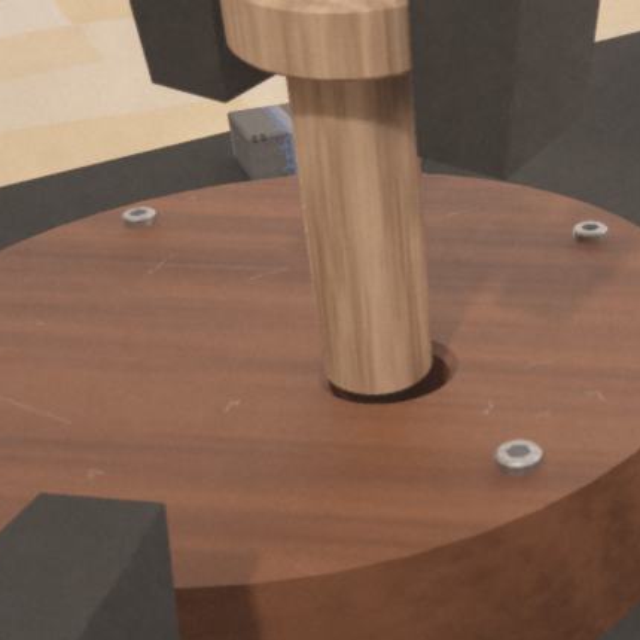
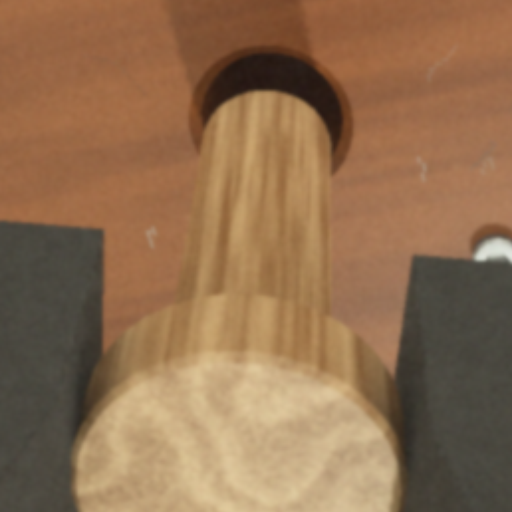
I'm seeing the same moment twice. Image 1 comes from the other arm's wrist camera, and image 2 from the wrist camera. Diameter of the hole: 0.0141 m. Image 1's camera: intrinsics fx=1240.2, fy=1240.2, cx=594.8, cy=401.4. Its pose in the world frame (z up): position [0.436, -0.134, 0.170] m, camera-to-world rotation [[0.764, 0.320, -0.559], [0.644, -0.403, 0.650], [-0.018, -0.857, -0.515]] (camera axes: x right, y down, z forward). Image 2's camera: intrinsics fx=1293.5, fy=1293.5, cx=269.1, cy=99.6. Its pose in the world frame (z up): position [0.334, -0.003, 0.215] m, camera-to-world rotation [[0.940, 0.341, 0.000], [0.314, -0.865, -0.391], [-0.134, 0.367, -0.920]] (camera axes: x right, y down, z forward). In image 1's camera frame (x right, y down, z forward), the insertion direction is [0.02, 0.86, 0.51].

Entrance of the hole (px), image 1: [388, 368]
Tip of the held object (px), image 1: [377, 361]
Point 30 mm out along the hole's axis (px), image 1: [358, 117]
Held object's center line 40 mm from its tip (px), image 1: [346, 22]
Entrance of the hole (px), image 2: [270, 123]
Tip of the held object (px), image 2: [266, 147]
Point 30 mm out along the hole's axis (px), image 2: [218, 274]
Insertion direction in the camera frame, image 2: [0.13, -0.37, 0.92]
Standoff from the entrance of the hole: 1.9 mm
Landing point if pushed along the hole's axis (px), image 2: [268, 140]
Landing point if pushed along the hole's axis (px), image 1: [379, 375]
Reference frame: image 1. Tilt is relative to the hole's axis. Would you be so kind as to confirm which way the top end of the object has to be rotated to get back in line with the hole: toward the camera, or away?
Away
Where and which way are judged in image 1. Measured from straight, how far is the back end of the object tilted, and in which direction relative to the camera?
8°, toward the camera
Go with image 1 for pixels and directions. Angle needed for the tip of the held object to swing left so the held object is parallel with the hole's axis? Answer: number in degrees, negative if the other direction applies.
-1
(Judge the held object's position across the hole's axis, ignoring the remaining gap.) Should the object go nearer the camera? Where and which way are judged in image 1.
No
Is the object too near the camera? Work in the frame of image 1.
Yes
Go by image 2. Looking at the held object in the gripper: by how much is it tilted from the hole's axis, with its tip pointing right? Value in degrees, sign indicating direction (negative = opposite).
-7
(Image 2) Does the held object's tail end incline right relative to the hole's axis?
Yes
